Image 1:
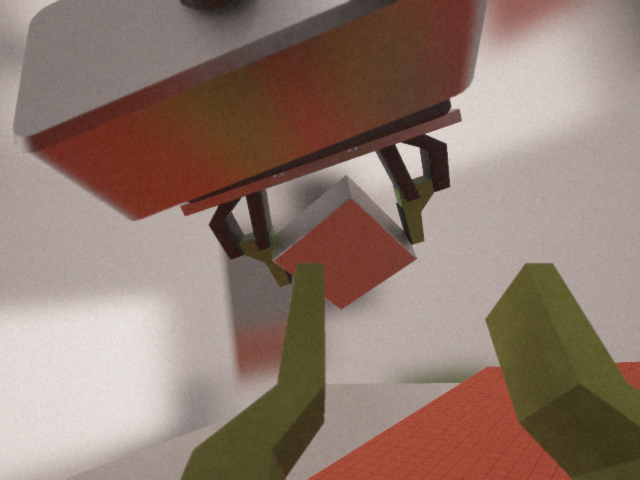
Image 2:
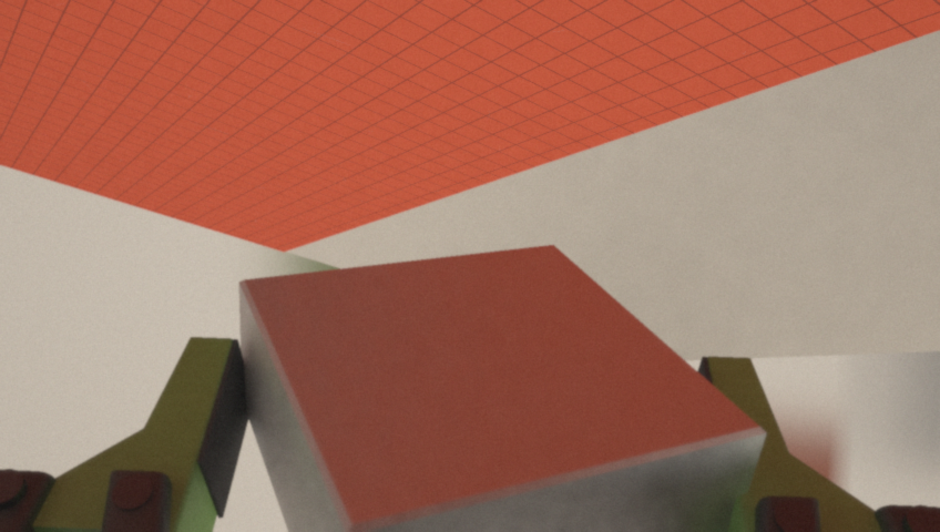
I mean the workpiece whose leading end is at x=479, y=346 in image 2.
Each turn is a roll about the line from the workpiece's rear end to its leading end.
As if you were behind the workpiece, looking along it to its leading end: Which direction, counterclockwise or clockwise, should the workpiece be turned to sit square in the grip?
Counterclockwise
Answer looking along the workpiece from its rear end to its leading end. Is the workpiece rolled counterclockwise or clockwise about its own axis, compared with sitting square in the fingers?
Clockwise
